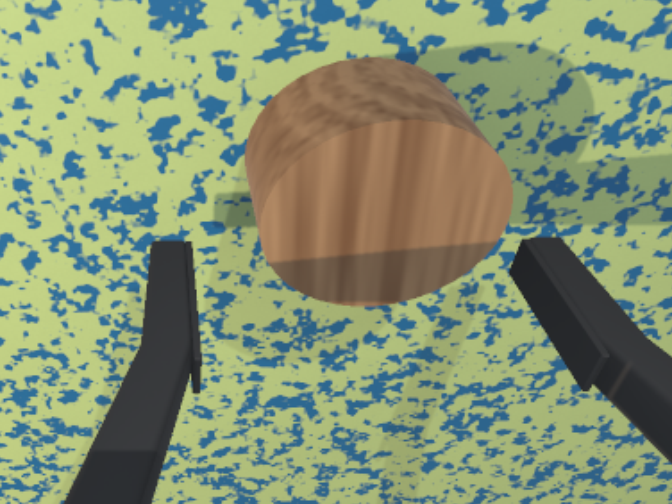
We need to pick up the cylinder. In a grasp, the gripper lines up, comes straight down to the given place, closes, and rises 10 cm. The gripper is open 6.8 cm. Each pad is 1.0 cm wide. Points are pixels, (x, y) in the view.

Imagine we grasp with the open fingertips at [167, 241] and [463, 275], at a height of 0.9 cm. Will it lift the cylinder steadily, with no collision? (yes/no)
no
